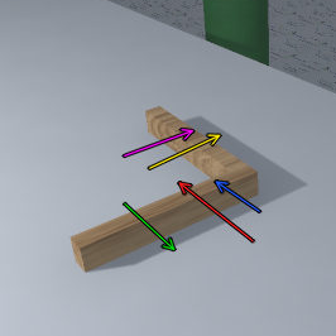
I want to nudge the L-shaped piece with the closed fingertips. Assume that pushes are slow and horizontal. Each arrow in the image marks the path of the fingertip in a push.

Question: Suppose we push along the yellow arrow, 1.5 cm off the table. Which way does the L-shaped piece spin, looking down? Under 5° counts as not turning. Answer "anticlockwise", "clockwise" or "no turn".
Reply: clockwise
